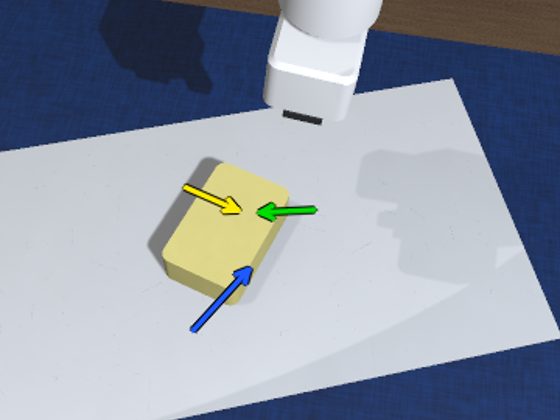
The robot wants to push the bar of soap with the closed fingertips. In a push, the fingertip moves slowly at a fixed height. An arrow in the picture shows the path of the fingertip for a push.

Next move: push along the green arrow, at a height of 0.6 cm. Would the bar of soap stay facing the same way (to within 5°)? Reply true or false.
false
